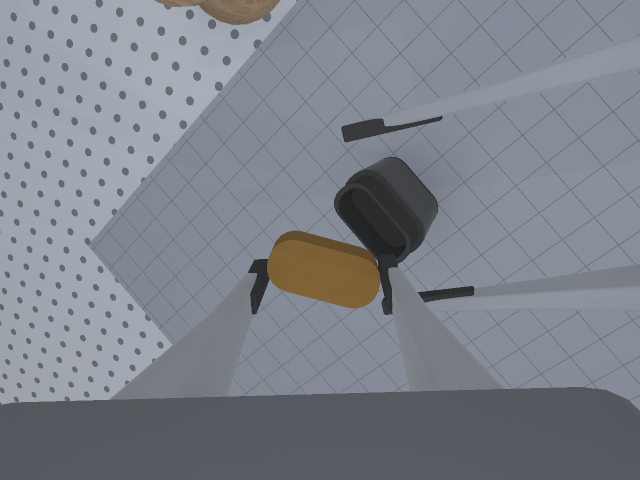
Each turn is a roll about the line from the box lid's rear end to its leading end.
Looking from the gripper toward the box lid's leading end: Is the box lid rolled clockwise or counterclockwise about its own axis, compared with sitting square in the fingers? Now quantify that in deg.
Clockwise, 18°

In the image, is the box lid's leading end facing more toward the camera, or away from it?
Away

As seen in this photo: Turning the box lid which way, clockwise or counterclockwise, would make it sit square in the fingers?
Counterclockwise

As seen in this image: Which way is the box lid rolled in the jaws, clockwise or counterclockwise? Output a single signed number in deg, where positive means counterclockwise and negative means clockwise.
-18

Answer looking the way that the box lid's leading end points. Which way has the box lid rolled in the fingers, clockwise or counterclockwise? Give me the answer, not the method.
Clockwise
